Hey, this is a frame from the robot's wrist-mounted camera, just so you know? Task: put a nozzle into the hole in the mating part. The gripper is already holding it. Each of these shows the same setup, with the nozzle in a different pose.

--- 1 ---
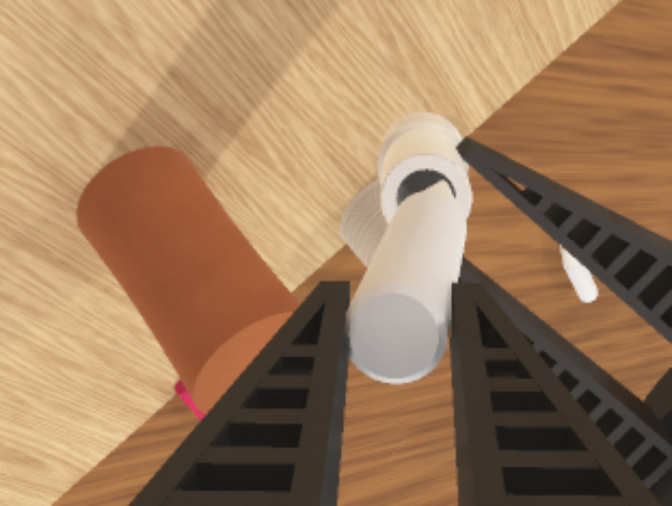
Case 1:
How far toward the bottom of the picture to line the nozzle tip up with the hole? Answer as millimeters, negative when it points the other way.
4
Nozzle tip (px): (442, 186)
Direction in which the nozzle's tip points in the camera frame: [0.10, -0.25, 0.96]

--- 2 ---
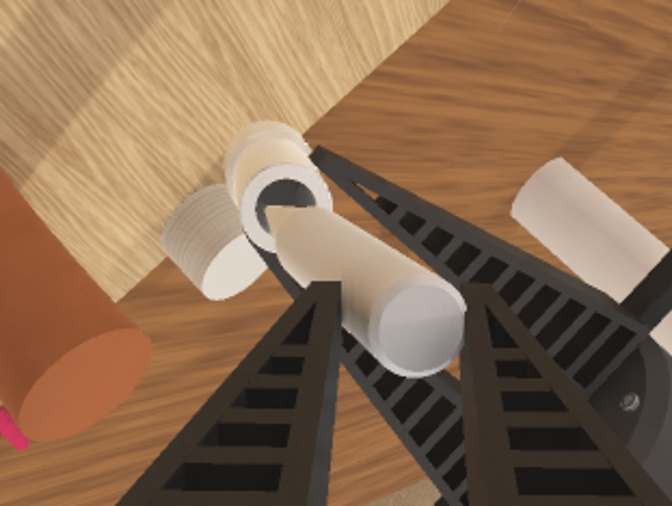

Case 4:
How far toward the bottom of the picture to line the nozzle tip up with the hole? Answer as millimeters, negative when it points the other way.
0
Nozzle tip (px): (270, 210)
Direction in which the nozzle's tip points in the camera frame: [-0.30, -0.19, 0.93]

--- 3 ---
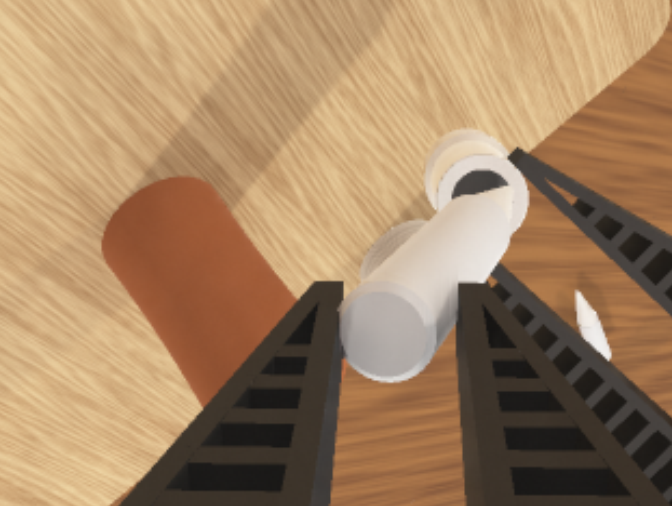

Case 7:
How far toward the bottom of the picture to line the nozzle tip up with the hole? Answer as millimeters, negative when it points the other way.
2
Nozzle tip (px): (508, 191)
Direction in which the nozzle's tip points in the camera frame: [0.25, -0.24, 0.94]

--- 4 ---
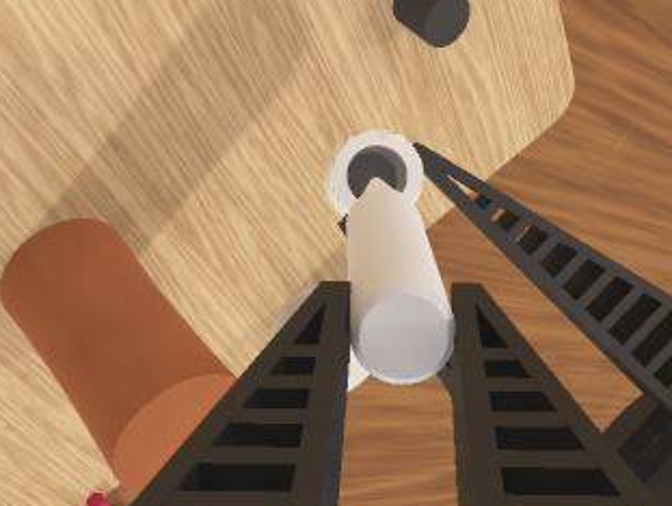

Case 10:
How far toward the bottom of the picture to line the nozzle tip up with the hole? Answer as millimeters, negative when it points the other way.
-1
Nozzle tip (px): (375, 182)
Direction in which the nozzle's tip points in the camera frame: [-0.06, -0.26, 0.96]
